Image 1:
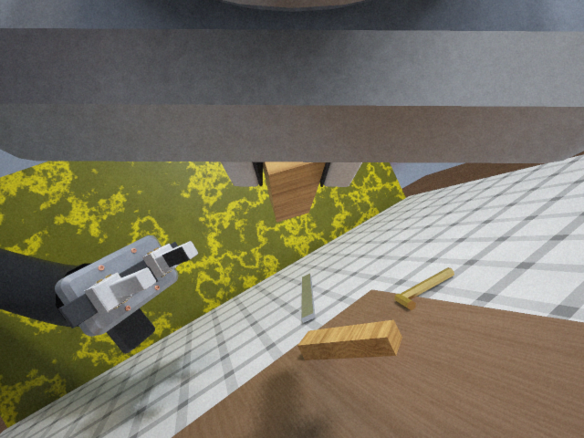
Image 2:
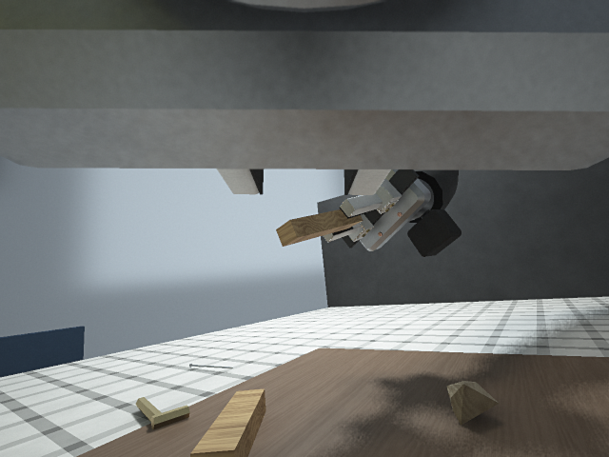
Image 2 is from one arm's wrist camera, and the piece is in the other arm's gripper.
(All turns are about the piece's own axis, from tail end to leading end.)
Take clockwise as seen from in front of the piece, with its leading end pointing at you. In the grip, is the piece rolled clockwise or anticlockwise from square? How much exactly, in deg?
Clockwise, 17°
